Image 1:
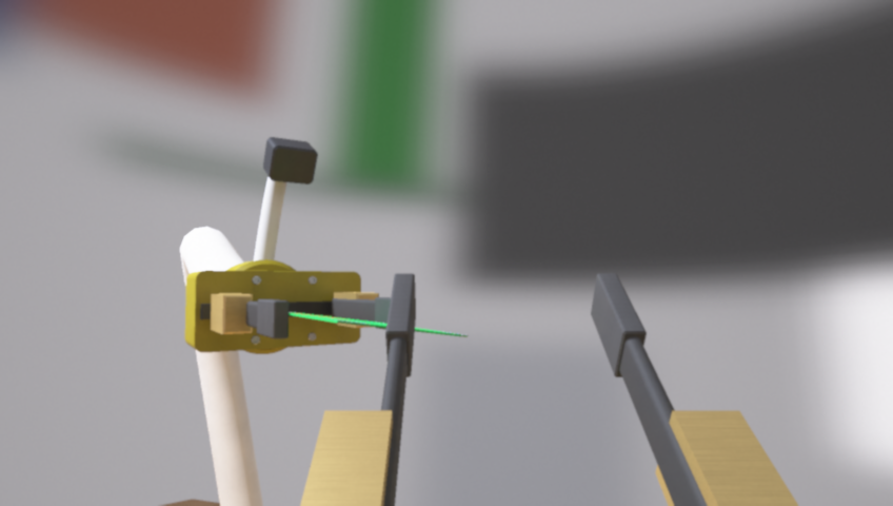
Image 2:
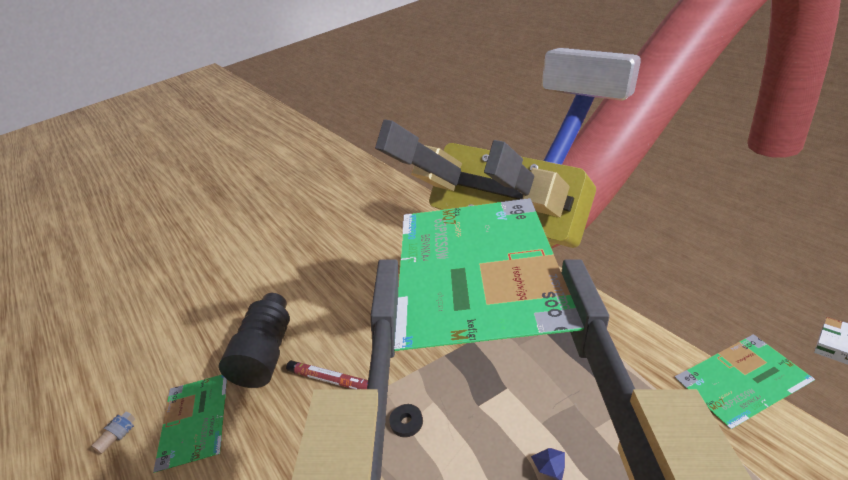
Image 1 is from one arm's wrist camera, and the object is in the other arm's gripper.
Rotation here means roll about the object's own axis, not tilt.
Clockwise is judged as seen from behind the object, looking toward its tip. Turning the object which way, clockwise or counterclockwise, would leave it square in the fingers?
clockwise

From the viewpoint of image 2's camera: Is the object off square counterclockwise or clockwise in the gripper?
counterclockwise

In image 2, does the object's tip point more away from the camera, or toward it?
away

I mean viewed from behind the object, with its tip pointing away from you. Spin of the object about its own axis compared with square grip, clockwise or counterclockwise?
counterclockwise

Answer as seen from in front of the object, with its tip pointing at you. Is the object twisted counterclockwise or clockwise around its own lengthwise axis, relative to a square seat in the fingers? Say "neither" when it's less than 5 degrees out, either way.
clockwise
